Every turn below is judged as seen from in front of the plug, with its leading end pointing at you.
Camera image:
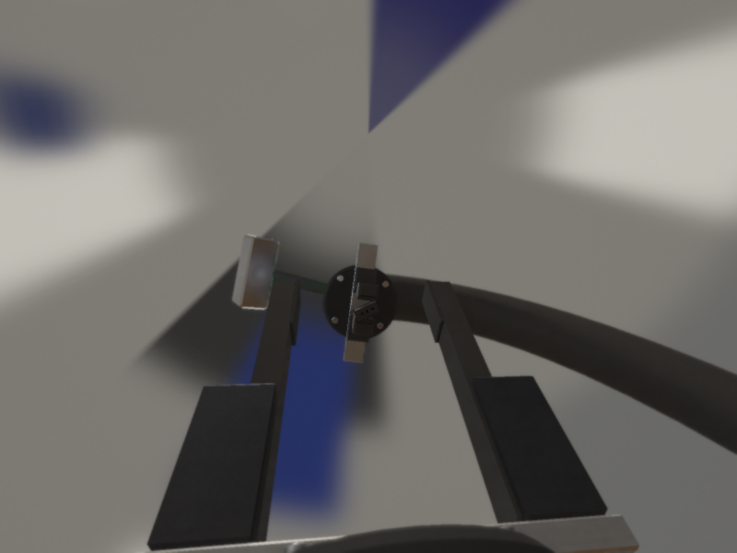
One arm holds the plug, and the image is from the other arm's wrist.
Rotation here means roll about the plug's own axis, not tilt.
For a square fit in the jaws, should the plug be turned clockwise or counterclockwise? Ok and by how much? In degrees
32° clockwise
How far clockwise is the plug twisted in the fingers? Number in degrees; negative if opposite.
-32
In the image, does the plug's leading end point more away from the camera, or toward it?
toward
